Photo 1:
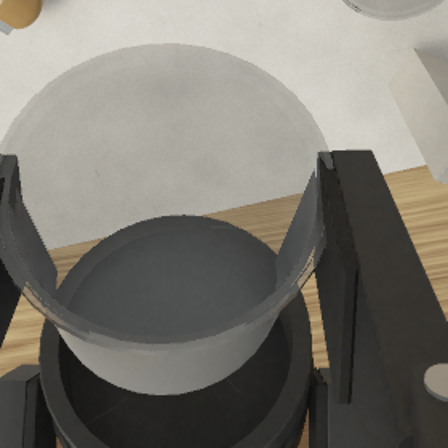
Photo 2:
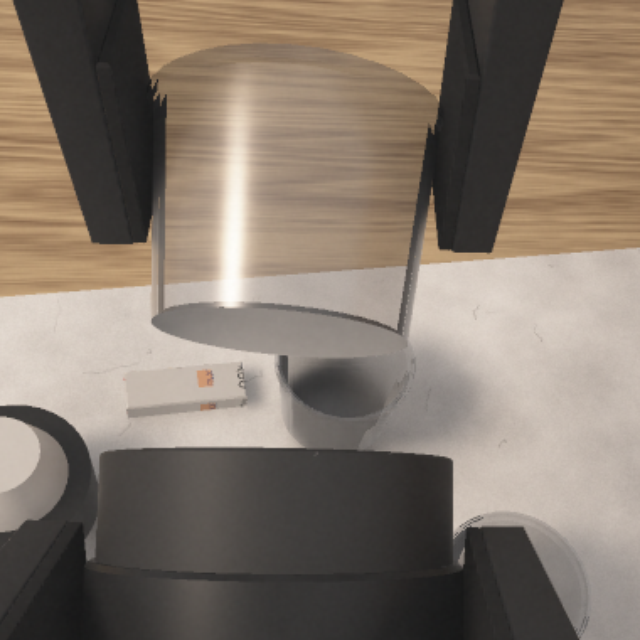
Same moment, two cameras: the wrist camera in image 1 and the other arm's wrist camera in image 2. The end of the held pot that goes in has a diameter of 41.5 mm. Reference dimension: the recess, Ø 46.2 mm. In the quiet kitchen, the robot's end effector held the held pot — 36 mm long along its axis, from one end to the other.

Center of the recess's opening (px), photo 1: [176, 336]
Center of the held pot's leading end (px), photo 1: [168, 276]
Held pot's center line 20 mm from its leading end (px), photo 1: [166, 227]
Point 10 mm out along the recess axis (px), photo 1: [173, 318]
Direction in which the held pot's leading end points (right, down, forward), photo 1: [-0.08, 0.60, 0.79]
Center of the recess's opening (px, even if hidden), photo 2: [279, 457]
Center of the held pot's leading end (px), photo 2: [280, 335]
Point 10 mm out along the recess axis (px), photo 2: [280, 393]
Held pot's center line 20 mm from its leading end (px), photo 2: [290, 216]
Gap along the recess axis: 20 mm
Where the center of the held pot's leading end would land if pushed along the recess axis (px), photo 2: [277, 458]
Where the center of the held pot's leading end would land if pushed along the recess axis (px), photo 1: [174, 316]

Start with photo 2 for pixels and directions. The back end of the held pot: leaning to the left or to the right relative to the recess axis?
Right

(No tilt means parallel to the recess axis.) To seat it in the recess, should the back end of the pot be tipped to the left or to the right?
left

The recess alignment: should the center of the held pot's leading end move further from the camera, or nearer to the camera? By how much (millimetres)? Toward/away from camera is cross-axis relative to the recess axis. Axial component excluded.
4 mm nearer

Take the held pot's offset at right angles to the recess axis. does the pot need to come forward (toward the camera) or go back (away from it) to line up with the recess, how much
forward, 4 mm

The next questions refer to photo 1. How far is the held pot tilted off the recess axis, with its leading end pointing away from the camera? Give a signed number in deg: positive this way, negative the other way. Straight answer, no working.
1
